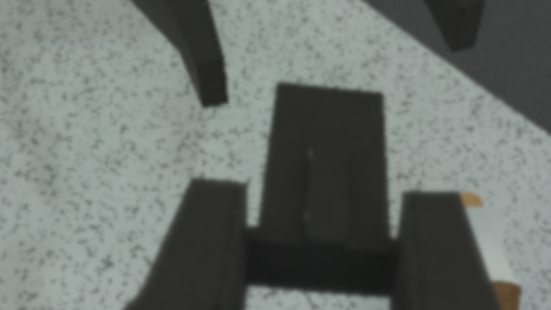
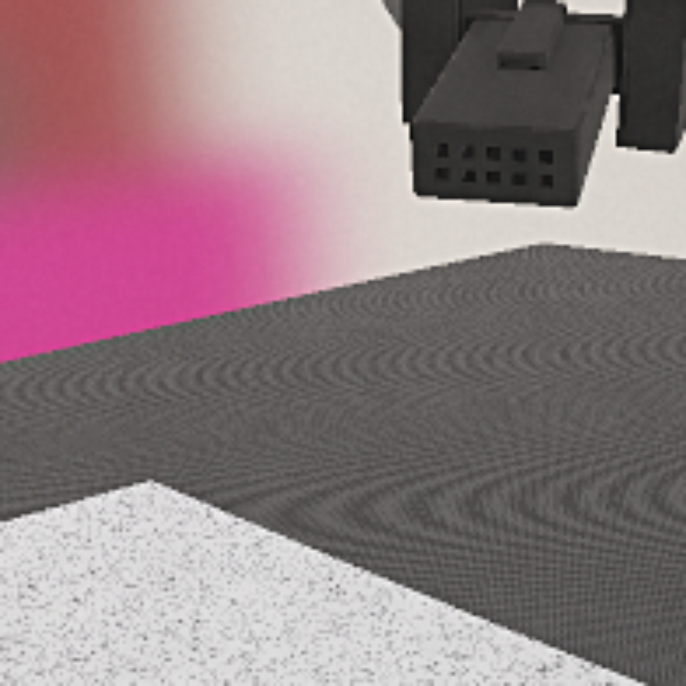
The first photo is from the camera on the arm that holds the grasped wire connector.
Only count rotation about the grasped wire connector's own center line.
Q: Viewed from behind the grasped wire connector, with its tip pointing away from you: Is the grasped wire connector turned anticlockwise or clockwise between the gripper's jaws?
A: Clockwise
